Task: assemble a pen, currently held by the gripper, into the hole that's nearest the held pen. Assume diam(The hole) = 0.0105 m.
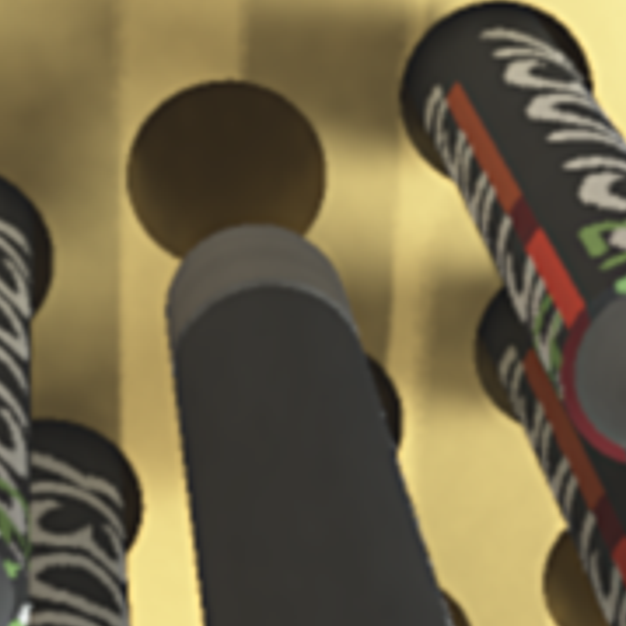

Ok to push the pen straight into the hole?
Yes. It's lined up and straight, so slide it straight in.

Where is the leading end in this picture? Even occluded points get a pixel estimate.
(254, 303)

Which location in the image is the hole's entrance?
(227, 177)

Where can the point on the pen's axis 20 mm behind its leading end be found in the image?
(290, 471)

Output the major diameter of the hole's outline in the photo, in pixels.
202 px

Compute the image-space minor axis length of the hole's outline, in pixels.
191 px

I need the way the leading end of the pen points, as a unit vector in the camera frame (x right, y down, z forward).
[-0.22, -0.38, 0.90]

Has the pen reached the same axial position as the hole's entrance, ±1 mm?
no

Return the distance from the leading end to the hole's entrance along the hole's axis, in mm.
20 mm

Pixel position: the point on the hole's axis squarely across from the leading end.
(254, 296)
